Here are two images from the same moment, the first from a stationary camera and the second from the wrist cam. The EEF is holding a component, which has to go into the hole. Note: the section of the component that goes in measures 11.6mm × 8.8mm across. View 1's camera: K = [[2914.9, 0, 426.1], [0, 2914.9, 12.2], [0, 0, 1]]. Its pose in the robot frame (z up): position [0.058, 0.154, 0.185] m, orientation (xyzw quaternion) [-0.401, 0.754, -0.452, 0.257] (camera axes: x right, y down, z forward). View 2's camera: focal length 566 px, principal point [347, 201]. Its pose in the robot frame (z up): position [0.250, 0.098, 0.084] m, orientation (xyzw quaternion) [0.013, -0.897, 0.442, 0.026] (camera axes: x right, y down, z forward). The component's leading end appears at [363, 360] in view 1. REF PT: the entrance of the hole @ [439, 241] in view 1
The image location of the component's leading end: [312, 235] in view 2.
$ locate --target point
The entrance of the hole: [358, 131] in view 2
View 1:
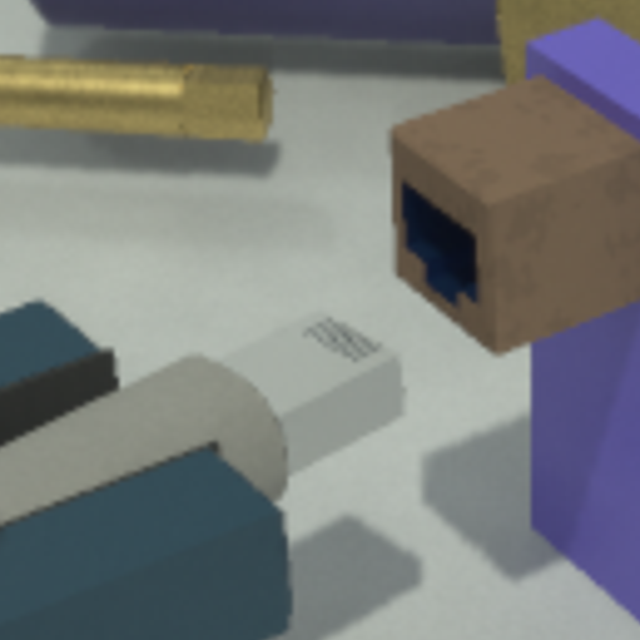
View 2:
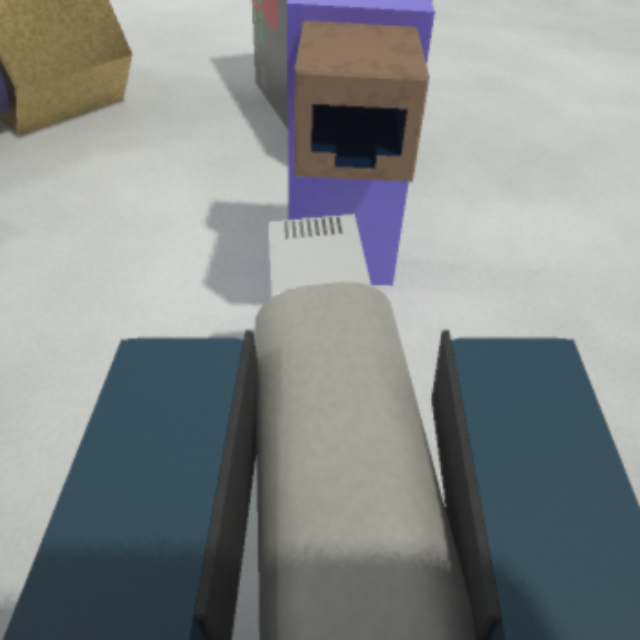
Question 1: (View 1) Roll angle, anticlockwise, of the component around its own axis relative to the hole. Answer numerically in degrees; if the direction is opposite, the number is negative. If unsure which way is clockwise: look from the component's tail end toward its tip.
+3
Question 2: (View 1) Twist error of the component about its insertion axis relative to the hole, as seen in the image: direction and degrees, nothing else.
counterclockwise 3°
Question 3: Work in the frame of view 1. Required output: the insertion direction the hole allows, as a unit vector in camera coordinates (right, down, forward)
[0.84, -0.27, 0.48]
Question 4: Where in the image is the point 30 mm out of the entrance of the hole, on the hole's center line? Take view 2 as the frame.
[363, 302]
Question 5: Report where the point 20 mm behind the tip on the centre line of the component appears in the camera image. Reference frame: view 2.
[328, 354]
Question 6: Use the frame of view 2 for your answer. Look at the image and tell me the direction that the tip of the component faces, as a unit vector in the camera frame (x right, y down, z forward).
[-0.14, -0.61, 0.78]
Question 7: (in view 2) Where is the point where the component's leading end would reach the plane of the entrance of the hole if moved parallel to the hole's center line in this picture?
[314, 211]
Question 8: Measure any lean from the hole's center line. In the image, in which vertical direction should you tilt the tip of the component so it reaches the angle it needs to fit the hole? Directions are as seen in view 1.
Down
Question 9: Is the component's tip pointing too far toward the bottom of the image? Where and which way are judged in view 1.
No
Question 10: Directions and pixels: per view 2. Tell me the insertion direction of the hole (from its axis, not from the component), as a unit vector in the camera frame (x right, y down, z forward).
[0.00, -0.61, 0.79]
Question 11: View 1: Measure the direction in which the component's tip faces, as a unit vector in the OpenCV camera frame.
[0.75, -0.32, 0.57]
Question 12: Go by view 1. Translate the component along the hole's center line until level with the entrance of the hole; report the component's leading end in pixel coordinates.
[411, 342]
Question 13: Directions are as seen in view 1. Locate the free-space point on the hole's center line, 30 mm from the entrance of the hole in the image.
[146, 349]
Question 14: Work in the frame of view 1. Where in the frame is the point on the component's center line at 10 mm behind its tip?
[279, 404]
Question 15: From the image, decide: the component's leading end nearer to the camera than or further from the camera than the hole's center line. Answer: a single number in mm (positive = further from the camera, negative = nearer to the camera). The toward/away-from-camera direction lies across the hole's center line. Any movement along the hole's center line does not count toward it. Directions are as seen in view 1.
+12.7
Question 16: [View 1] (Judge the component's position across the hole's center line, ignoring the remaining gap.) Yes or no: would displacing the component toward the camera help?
Yes
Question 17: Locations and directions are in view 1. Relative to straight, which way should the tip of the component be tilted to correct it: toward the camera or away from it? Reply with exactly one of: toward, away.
toward
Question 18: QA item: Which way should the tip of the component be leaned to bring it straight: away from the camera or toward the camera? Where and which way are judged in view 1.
The tip should be leaned 6° toward the camera.
